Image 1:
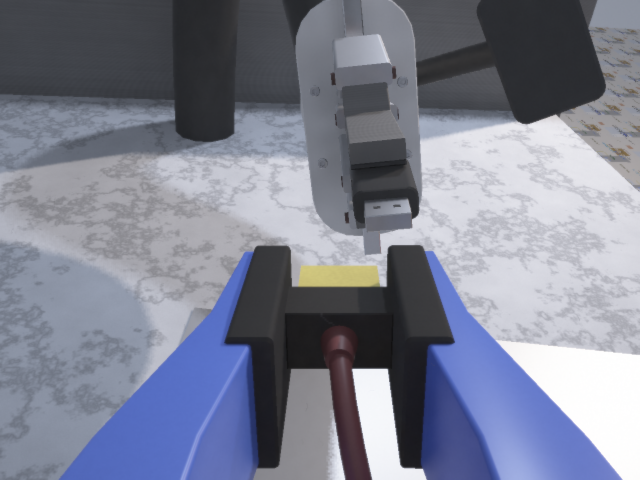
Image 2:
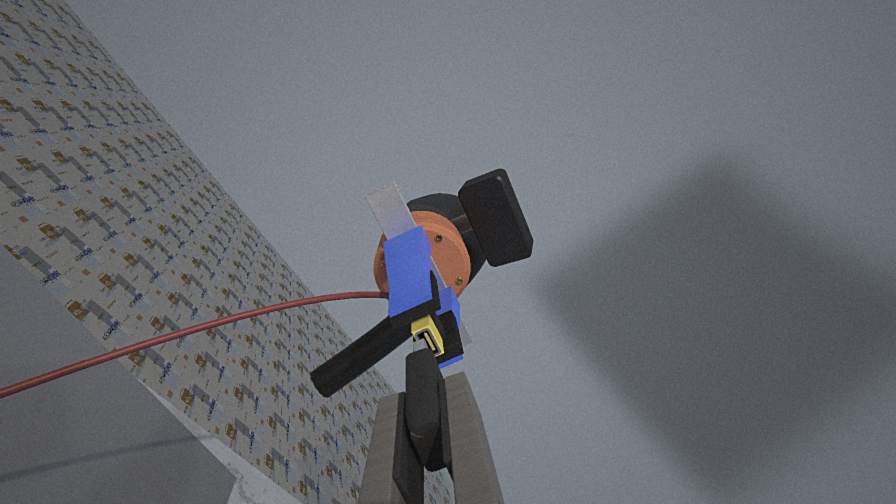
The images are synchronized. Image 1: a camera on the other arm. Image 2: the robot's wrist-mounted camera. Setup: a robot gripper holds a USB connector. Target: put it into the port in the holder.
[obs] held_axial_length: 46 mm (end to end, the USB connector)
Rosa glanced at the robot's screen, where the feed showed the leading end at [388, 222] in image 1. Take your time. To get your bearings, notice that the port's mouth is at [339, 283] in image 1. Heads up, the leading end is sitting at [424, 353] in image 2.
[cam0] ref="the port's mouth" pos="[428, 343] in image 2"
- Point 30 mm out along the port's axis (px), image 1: [338, 232]
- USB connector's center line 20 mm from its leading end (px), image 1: [384, 196]
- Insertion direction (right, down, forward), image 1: [-0.01, 0.37, -0.93]
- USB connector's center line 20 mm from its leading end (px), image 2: [427, 385]
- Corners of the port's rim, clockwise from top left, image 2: [416, 334], [427, 329], [439, 352], [428, 356]
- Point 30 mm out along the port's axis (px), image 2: [430, 385]
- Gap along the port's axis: 28.5 mm
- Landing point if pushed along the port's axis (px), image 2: [422, 317]
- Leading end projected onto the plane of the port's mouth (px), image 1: [398, 269]

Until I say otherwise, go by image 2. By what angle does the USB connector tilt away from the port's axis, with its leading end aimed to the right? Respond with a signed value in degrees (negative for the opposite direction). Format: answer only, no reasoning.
-1

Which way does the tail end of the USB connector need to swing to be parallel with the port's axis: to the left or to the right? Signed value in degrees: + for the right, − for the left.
-1

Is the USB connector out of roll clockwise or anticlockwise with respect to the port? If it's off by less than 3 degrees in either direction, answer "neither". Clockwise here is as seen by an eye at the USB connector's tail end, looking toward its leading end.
Clockwise

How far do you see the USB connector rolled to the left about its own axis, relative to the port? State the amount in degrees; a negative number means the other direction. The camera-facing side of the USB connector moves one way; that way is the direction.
-5

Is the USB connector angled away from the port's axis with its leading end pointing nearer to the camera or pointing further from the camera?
Further

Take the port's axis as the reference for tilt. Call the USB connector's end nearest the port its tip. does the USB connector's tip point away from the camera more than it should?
yes

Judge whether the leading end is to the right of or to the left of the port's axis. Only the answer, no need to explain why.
Left

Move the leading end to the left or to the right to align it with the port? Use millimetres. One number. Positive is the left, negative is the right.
-1.9

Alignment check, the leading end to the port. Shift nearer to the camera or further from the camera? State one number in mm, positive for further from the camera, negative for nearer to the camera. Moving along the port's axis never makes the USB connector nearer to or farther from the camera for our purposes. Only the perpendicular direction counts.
13.0

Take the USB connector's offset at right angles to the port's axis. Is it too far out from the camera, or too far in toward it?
Too far in toward the camera, 13.0 mm.

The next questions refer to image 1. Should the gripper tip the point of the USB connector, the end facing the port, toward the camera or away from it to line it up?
Toward the camera
